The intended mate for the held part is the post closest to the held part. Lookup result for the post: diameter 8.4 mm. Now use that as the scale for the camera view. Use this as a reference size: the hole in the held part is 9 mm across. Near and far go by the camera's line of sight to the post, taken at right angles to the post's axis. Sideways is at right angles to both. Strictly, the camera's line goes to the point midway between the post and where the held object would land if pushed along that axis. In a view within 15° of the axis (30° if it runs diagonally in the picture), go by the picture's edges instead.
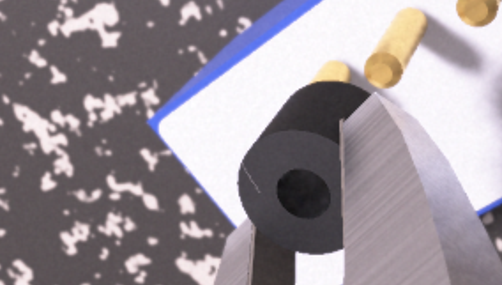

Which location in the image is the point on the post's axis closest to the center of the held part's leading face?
(340, 143)

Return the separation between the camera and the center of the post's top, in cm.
19.2 cm

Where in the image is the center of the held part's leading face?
(337, 137)

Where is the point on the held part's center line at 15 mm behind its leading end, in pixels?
(312, 178)

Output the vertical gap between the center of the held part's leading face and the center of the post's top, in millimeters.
33.0

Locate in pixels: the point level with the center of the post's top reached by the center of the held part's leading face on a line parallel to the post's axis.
(378, 68)
